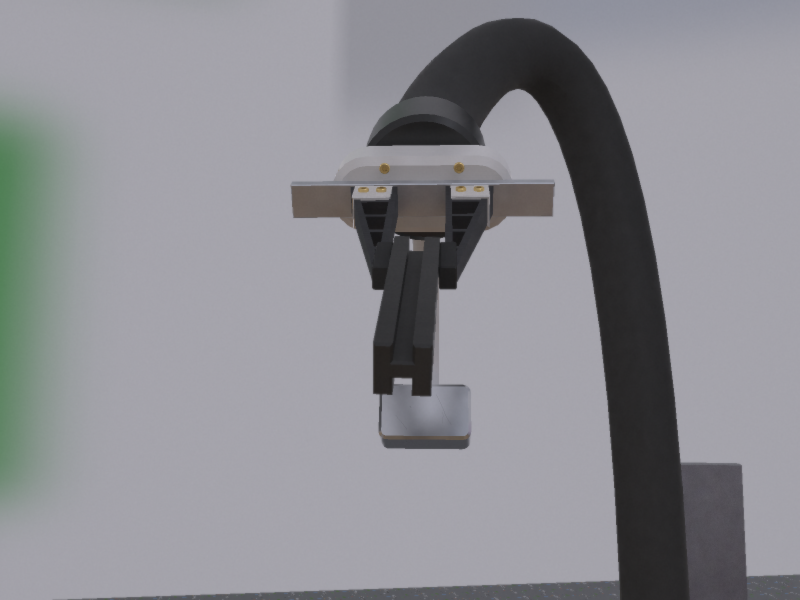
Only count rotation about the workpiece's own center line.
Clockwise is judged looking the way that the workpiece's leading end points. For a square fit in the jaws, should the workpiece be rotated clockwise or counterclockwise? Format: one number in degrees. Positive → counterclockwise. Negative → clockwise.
-2.2
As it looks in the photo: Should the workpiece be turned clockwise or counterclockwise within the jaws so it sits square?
Counterclockwise
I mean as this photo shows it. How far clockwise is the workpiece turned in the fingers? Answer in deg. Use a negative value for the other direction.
+2.2
